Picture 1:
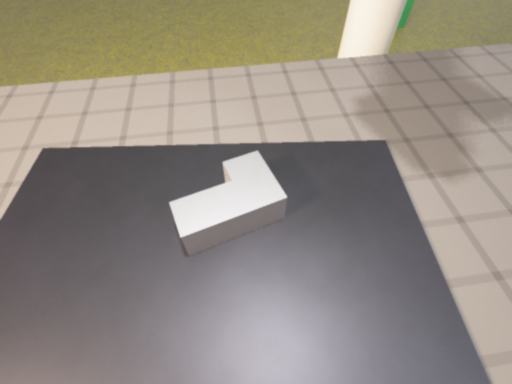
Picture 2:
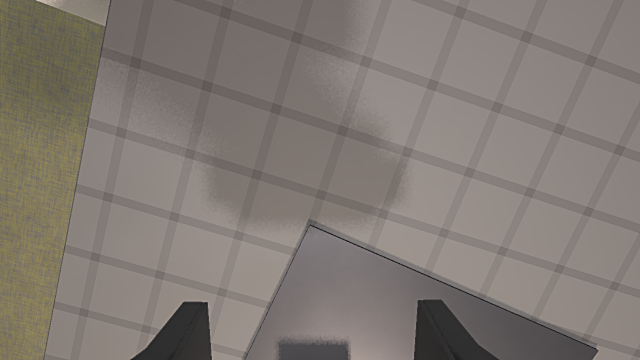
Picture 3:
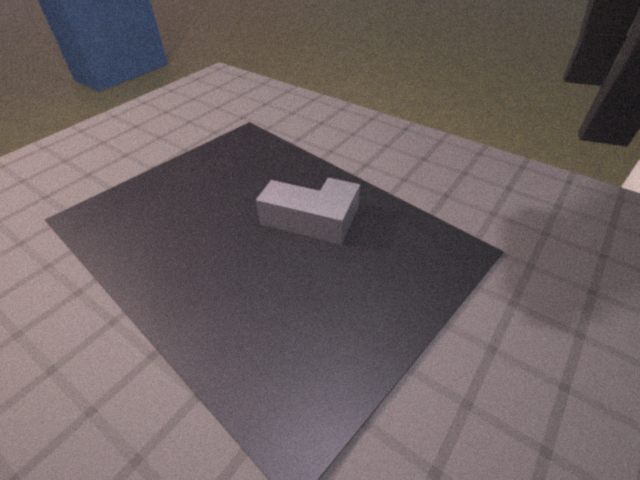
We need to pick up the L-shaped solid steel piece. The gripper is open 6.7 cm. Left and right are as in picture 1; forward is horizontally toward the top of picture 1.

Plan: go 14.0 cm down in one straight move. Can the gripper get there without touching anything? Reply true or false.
false
